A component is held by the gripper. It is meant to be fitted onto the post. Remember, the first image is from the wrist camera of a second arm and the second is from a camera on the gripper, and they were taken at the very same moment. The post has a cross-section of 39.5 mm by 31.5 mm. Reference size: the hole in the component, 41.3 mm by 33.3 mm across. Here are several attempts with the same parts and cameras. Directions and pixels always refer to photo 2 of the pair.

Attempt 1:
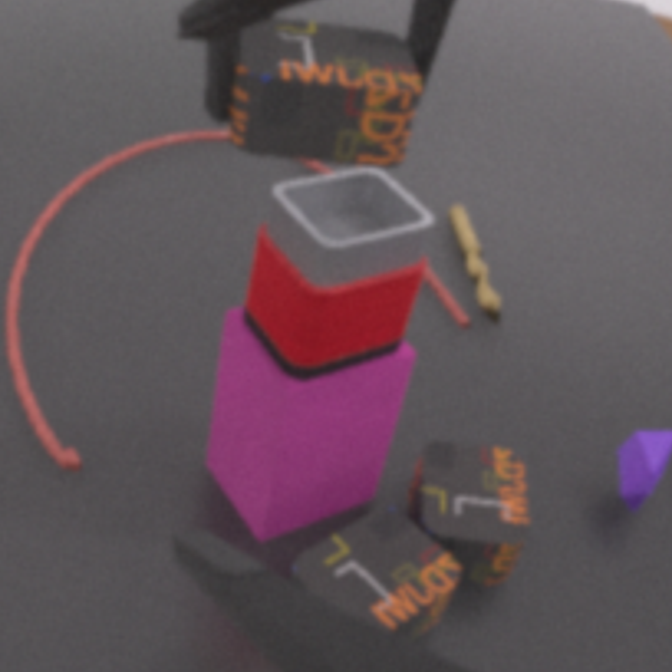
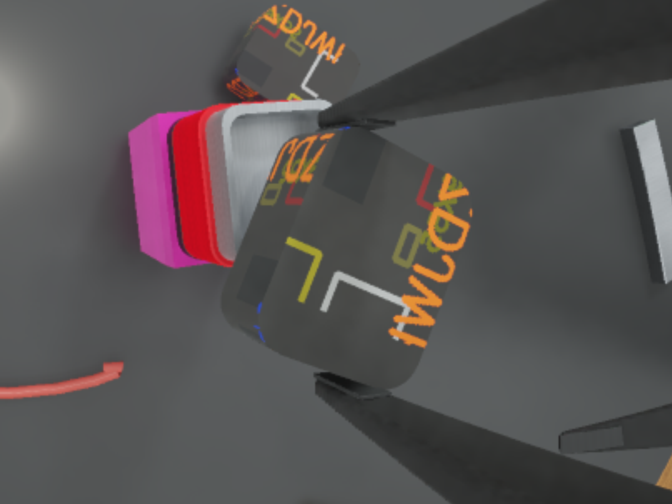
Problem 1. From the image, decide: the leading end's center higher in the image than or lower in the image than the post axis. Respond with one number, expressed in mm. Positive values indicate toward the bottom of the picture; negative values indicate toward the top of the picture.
16.3
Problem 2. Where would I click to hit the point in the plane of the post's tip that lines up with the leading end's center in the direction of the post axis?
[278, 245]
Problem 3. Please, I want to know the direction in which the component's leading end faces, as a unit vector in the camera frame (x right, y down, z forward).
[-0.39, -0.02, 0.92]

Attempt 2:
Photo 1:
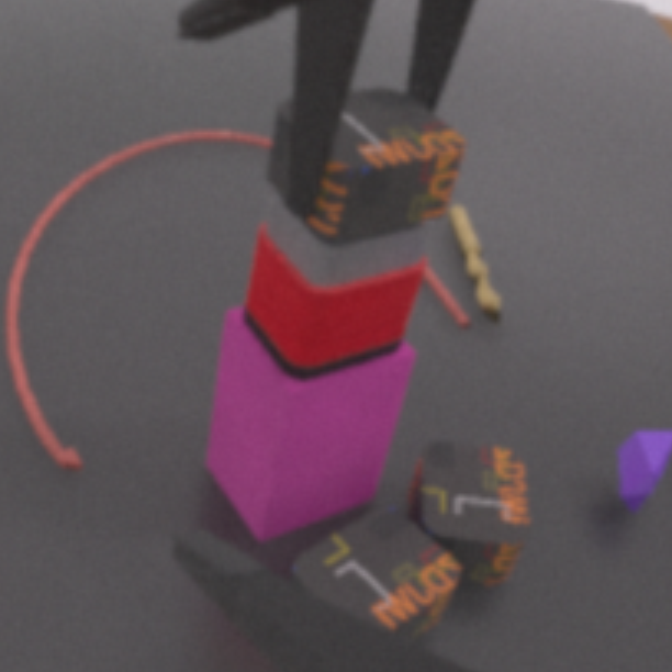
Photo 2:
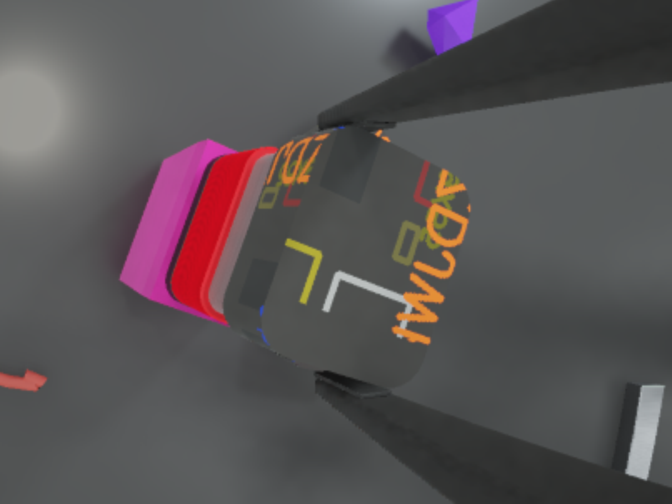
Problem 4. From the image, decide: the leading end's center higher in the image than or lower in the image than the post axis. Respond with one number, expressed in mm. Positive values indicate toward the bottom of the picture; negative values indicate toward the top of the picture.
0.0
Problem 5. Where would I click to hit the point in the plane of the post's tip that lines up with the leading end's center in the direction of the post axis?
[315, 253]
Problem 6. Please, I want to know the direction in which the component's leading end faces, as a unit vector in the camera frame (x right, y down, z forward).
[-0.39, 0.01, 0.92]

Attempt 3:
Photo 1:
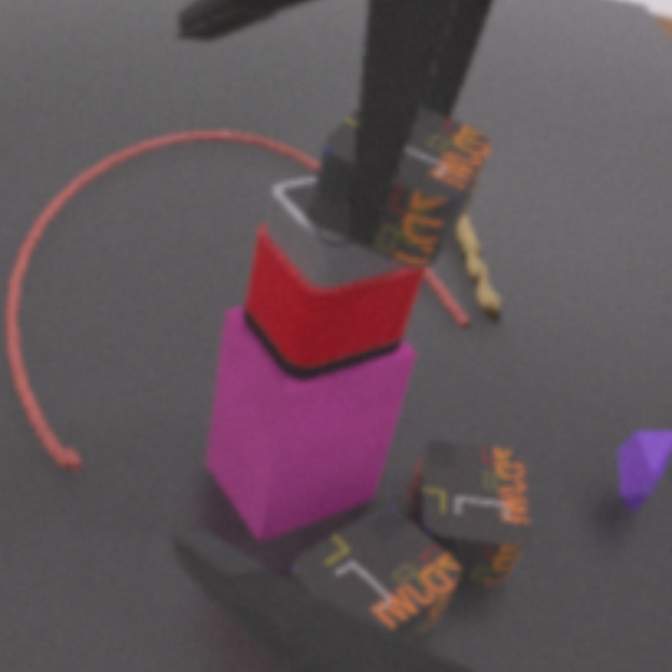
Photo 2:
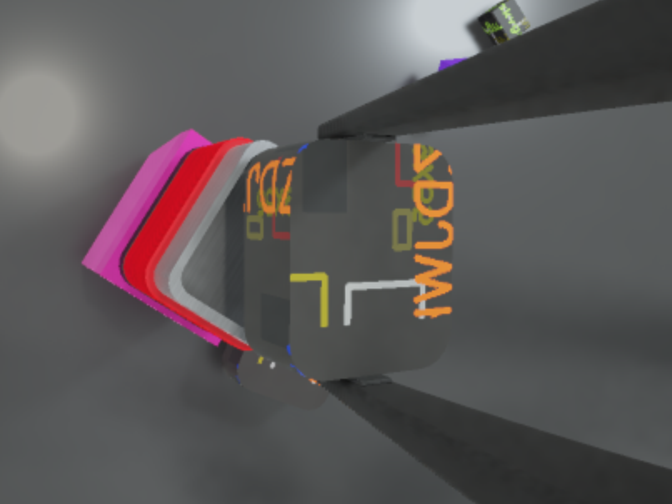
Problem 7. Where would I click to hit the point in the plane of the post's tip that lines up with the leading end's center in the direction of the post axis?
[315, 252]
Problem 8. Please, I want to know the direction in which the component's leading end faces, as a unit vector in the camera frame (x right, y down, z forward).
[-0.43, 0.01, 0.90]

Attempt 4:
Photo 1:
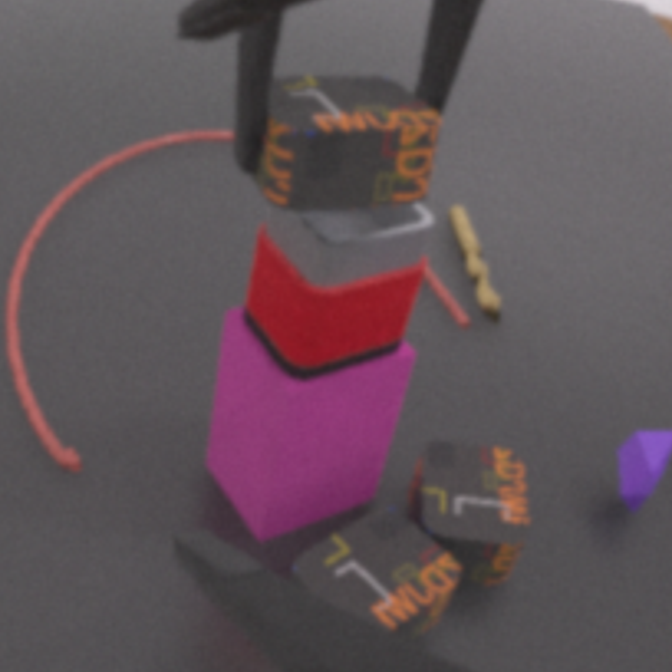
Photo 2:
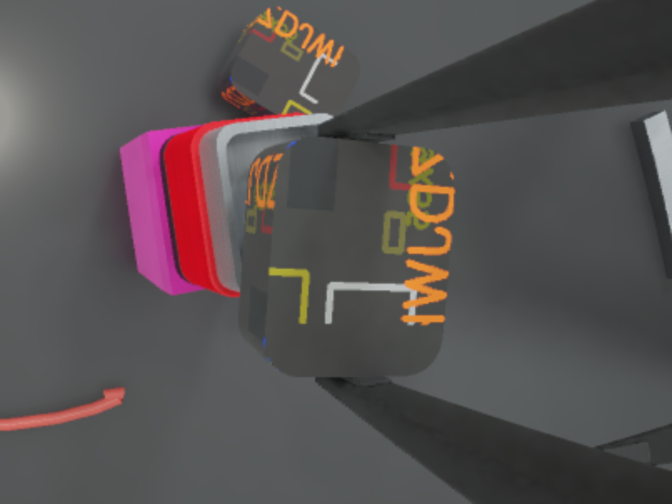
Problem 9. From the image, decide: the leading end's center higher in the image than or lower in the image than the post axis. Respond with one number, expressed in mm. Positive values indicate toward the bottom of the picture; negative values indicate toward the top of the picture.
10.5
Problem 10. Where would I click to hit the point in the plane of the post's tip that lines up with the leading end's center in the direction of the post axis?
[302, 249]
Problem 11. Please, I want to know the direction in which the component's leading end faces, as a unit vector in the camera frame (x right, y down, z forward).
[-0.28, -0.01, 0.96]
